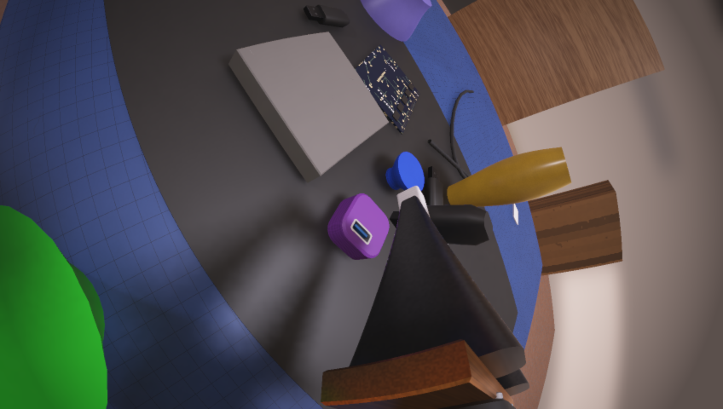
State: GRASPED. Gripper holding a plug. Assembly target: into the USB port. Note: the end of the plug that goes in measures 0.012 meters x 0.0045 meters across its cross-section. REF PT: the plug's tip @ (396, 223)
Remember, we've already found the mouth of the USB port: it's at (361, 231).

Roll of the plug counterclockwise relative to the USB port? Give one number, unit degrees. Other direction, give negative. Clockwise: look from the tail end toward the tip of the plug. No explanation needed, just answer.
+1
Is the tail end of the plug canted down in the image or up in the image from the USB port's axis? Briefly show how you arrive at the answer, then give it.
Tip at (396, 223)
30 mm back along its center line: (457, 225)
If it were straight, that would be at (455, 209)
The difference has a component of 15.7 px down in the image
At about 2.58 px/mm, that's 15.7 / 2.58 = 6.1 mm
Its tail end leans asin(6.1 / 30) = 12° that way, so its tip points up in the image
Answer: down
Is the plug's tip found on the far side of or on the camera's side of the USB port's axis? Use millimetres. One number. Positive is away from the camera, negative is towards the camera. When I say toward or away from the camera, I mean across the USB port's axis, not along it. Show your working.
Tip at (396, 223), USB port at (361, 231)
Gap along the axis ≈ 22.7 mm
Pushed straight in, it lands at (362, 231)
Its miss has a component of 0.9 px away from the camera
Scale that way ≈ 1.41 px/mm
Offset = 0.9 / 1.41 = 0.6 mm
Answer: +0.6
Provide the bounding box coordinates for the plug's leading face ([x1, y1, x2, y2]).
[388, 211, 404, 235]
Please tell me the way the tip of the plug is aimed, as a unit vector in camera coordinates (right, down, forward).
[-0.71, 0.02, 0.70]
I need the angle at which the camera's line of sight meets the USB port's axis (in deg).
44 degrees
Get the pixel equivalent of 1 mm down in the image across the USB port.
2.0
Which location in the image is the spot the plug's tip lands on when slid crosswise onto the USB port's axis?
(396, 224)
